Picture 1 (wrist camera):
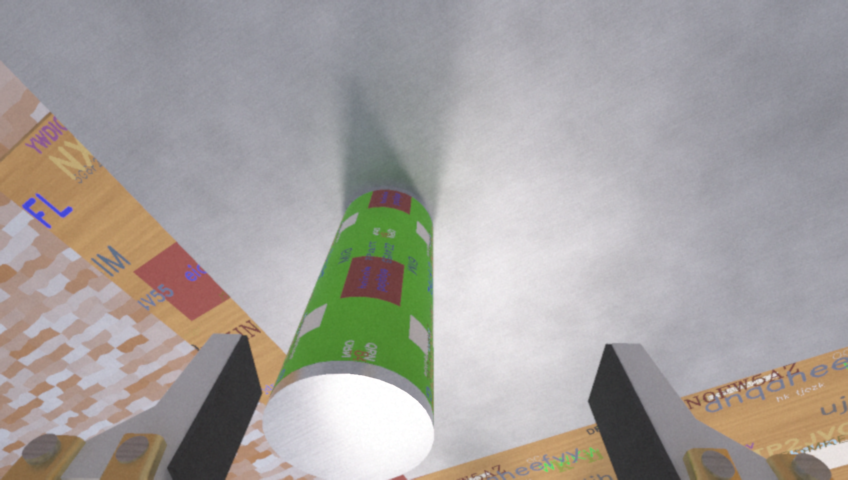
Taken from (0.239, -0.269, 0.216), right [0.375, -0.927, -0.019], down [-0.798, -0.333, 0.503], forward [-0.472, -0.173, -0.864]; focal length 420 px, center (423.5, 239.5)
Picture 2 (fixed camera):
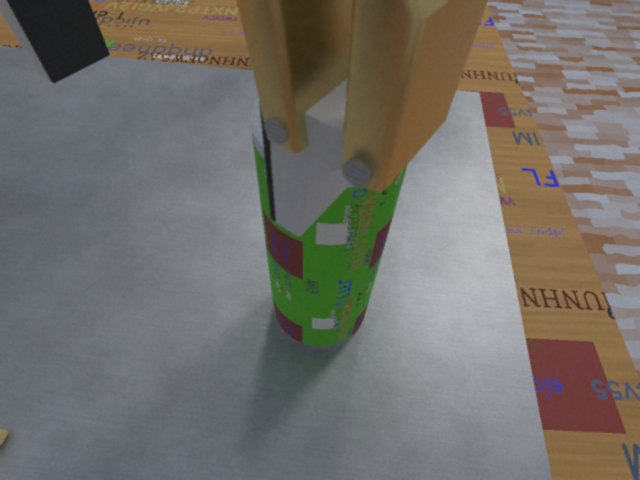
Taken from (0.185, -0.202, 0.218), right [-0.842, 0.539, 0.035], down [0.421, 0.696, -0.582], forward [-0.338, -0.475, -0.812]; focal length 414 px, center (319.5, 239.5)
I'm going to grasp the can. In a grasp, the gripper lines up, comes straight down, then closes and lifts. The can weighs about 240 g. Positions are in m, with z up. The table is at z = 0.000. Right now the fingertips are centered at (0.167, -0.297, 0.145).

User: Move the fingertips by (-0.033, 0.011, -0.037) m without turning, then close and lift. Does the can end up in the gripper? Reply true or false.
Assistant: true

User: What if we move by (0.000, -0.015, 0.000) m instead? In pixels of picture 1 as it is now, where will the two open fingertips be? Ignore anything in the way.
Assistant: (317, 382) and (648, 390)

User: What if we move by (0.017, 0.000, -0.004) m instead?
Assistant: (275, 302) and (633, 310)
